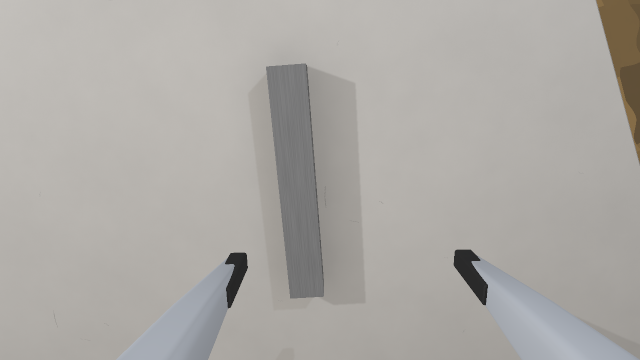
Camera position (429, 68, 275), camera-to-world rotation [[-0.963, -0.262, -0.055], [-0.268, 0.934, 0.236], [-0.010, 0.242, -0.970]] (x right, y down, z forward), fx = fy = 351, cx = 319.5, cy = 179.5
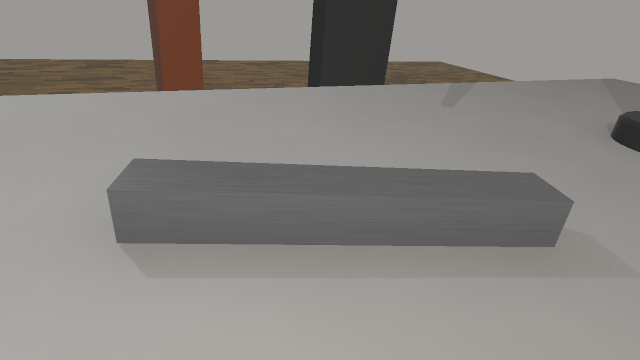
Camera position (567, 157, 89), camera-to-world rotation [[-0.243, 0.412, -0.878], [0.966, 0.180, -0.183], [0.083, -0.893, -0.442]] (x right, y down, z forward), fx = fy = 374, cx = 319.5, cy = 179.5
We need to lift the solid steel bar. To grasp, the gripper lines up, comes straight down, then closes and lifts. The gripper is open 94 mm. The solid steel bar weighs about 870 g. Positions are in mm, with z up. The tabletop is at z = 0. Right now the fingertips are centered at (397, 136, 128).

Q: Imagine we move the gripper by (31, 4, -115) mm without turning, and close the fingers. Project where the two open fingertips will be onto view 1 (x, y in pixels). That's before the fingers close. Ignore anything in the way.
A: (239, 186) and (360, 184)

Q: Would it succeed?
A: Yes.

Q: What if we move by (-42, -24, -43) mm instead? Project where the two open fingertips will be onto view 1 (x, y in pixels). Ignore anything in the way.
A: (345, 207) and (512, 204)

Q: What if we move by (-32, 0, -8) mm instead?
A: (314, 269) and (509, 267)

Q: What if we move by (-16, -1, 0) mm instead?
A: (282, 267) and (488, 264)

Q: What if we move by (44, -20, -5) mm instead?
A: (165, 192) and (373, 188)

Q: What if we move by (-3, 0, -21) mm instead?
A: (262, 243) and (445, 240)

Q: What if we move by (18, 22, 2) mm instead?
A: (198, 293) and (400, 290)

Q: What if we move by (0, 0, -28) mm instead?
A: (258, 236) and (434, 233)

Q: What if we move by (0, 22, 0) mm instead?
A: (237, 300) and (437, 298)
